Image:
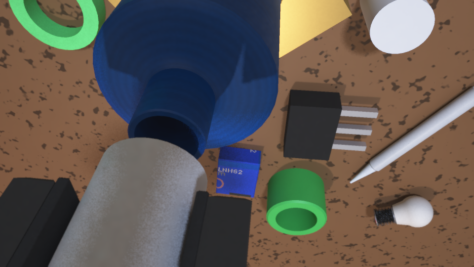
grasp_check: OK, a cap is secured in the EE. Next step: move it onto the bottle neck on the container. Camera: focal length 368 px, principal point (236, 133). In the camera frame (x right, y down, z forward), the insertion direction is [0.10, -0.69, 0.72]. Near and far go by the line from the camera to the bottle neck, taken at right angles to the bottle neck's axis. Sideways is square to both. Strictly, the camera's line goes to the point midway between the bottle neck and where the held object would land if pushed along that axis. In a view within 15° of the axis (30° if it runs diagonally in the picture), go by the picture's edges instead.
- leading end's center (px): (155, 174)
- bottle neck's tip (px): (166, 140)
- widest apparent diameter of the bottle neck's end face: 80 px
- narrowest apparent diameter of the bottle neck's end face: 54 px
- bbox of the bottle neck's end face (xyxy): [127, 110, 205, 166]
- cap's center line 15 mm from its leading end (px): (132, 241)
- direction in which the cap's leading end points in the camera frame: [0.10, -0.69, 0.72]
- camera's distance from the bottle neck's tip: 7.9 cm
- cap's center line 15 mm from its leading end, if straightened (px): (132, 240)
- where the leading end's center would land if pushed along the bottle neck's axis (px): (163, 150)
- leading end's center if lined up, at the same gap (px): (158, 164)

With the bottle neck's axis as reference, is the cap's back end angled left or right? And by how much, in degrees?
0°

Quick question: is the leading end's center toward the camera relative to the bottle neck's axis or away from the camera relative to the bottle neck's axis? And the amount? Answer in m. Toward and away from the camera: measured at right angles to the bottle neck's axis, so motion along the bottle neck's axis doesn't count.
away, 0.0034 m

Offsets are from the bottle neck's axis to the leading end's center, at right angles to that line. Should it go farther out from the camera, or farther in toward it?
Farther in toward the camera, 3.4 mm.
